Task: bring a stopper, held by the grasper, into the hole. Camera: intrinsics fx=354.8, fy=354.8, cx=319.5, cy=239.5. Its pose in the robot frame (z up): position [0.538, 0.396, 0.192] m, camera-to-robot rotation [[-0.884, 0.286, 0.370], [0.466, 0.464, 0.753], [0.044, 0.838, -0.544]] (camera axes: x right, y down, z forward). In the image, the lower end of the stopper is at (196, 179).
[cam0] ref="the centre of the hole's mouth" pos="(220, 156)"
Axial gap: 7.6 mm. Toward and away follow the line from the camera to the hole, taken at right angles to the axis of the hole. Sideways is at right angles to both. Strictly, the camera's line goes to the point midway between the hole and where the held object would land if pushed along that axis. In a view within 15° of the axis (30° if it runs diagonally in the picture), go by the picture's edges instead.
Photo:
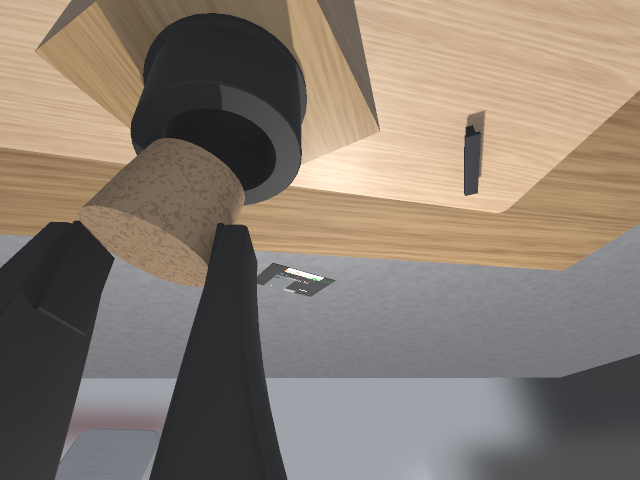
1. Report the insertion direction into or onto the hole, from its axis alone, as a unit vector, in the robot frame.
[0.00, 0.00, -1.00]
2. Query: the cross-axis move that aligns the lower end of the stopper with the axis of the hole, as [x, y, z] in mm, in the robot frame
[-5.2, 1.8, 0.0]
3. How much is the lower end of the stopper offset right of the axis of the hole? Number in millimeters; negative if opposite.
-5
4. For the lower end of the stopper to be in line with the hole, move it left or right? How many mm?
5 mm right
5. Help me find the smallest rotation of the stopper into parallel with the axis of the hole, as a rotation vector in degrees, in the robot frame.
[-9, -18, 0]
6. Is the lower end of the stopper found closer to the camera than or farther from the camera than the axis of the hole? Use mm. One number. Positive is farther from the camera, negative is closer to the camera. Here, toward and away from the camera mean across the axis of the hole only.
+3
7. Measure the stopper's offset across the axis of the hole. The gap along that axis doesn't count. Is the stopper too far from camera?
Yes
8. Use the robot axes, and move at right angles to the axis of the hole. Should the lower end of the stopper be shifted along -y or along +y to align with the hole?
+y
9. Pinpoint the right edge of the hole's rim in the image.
(274, 168)
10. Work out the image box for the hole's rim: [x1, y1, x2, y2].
[160, 108, 276, 192]
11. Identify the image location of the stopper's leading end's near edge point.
(198, 146)
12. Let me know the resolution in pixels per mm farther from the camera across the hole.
2.7
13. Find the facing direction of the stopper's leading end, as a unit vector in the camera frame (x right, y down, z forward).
[0.30, -0.80, 0.52]
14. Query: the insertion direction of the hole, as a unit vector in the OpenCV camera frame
[-0.04, -0.84, 0.54]
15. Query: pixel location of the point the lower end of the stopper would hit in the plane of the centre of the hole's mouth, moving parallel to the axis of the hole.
(200, 158)
